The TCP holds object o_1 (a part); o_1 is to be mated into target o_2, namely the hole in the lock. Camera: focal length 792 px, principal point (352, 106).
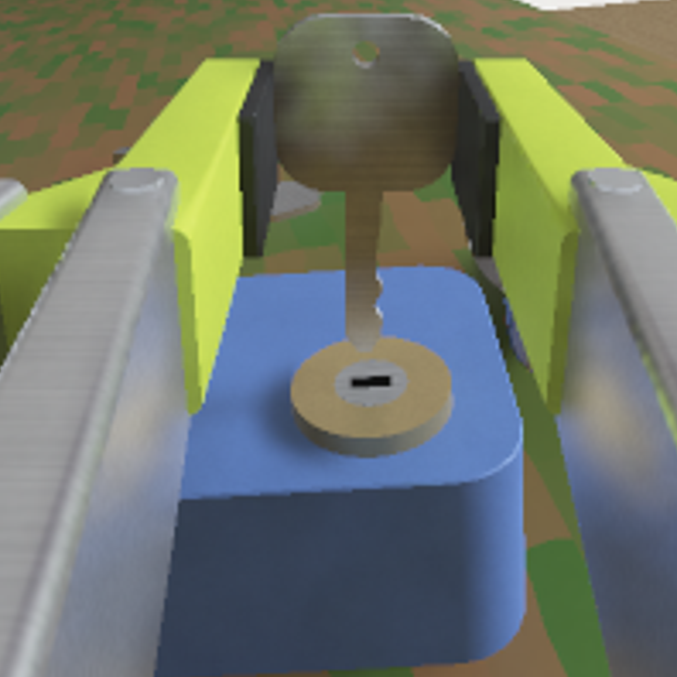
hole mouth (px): (370, 382)
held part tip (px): (364, 348)
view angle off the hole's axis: 54 degrees
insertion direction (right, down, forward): [0.07, 0.95, 0.29]
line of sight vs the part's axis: 54 degrees
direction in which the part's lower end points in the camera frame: [0.00, 0.95, 0.32]
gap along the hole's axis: 4.3 mm
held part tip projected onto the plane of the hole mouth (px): (366, 371)
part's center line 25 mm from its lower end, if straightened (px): (353, 210)

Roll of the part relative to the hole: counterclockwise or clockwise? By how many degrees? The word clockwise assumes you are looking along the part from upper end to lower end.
Hard to tell from this view: somewhere between 17 degrees clockwise and 18 degrees counterclockwise. A closer look or another angle would help.

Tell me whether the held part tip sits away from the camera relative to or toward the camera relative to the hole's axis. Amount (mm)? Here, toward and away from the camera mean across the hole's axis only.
3.0 mm away

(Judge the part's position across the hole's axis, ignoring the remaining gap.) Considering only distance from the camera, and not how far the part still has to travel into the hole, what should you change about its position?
Move it closer to the camera

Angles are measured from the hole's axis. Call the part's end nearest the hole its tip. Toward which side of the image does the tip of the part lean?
Left
